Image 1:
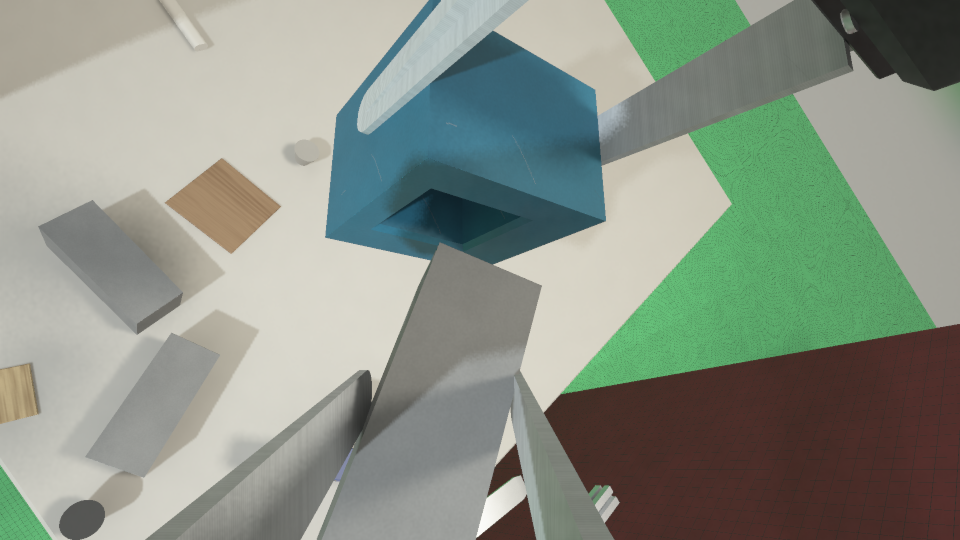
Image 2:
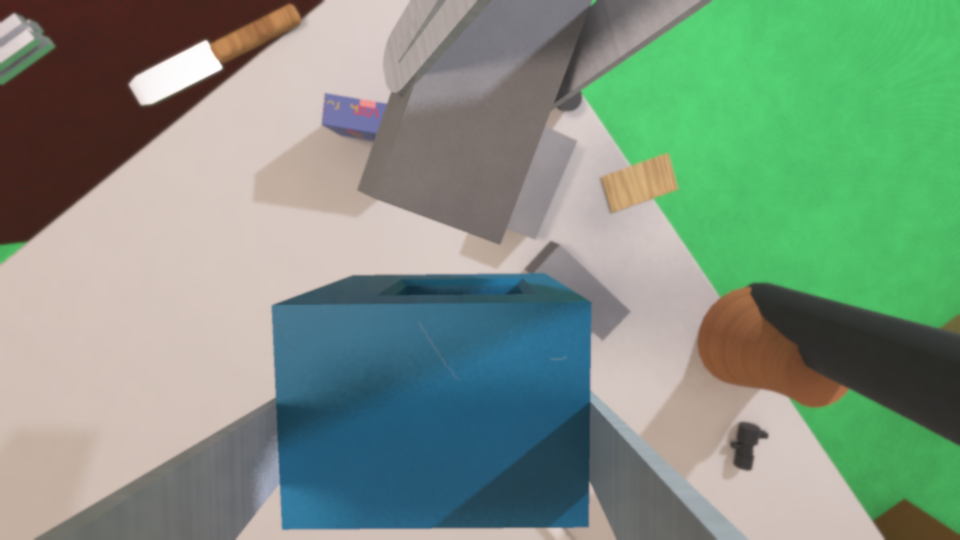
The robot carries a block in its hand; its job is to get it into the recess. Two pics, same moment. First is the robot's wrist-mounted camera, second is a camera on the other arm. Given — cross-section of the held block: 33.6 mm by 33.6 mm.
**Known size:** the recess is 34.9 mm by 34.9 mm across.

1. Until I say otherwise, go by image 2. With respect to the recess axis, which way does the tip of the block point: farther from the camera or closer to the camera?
farther
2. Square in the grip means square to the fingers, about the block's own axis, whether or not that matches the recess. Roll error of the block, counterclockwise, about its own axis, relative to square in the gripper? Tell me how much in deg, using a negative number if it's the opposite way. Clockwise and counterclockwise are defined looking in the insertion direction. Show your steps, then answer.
Across its tip, its midline runs from (364, 194) to (477, 235)
Square in the fingers, that would run from (370, 196) to (469, 232)
So it's rolled about 17° clockwise
So: -17
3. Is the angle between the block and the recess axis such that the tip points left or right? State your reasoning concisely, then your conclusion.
Tip at (423, 215)
50 mm back along its center line: (488, 37)
If it were straight, that would be at (420, 25)
The difference has a component of 67.7 px right
At about 3.79 px/mm, that's 67.7 / 3.79 = 17.9 mm
Its back end leans asin(17.9 / 50) = 21° that way, so its tip points left
So: left
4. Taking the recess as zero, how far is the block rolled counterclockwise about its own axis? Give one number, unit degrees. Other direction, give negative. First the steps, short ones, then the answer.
Across its tip, its midline runs from (364, 194) to (477, 235)
Matched to the recess, that would run from (365, 194) to (481, 237)
So it's rolled about 21° counterclockwise
So: +21
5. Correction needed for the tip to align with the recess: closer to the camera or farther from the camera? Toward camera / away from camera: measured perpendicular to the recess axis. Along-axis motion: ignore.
farther
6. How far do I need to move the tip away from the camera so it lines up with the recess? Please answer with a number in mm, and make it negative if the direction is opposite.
+0.9
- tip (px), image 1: (475, 284)
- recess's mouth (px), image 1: (449, 225)
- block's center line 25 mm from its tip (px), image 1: (452, 354)
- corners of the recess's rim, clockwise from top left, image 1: (378, 229), (433, 192), (524, 220), (462, 249)
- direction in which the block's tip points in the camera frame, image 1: [0.29, -0.83, 0.47]
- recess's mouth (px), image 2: (459, 285)
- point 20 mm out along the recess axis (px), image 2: (458, 213)
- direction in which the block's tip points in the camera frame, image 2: [-0.35, 0.93, 0.09]
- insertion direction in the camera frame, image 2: [0.01, 1.00, 0.09]
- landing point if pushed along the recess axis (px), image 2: (425, 286)
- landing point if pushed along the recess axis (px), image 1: (475, 229)
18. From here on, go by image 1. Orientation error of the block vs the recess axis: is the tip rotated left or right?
right
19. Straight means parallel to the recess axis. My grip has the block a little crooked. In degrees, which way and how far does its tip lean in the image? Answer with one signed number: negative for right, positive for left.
-17°
